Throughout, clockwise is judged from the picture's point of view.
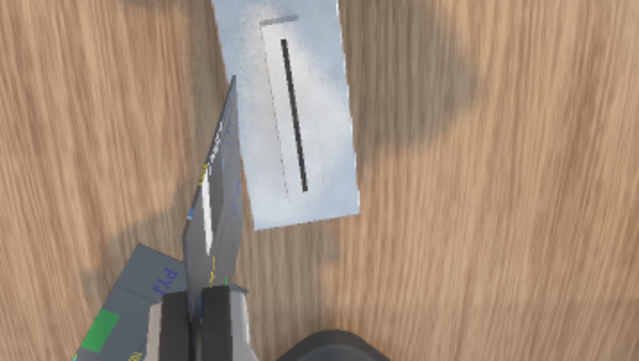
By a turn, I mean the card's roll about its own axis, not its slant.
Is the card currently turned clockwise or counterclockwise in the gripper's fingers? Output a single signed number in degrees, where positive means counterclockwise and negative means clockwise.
-7.0
